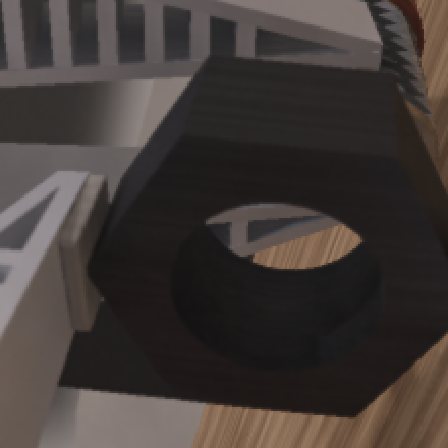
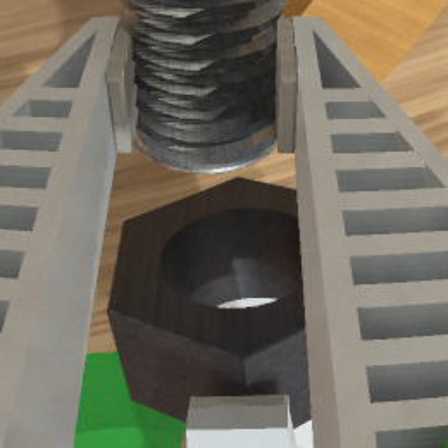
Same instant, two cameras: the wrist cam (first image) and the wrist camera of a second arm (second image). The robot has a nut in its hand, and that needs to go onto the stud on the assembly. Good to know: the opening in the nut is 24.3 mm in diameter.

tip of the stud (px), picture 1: (362, 161)
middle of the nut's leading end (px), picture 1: (288, 195)
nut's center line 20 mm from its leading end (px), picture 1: (276, 291)
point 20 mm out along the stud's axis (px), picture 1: (371, 249)
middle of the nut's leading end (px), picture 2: (240, 254)
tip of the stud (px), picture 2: (208, 132)
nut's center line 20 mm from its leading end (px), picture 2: (251, 343)
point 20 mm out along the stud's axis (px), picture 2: (213, 230)
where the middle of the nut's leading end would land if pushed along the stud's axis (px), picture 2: (238, 175)
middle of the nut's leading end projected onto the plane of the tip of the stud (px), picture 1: (289, 131)

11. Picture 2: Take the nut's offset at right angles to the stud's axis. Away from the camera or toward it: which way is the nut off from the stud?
toward

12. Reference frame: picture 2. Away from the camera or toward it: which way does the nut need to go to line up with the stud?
away

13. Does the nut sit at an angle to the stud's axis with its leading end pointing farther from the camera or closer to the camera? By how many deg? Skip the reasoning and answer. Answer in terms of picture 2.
farther, 4 degrees

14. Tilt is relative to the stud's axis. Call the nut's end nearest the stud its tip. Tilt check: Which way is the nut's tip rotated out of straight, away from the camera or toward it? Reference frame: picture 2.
The tip is rotated 4° away from the camera.

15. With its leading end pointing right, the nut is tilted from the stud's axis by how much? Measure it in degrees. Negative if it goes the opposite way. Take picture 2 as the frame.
-4

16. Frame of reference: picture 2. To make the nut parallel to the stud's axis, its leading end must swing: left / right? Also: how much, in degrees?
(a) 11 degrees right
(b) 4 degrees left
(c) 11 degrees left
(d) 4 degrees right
d
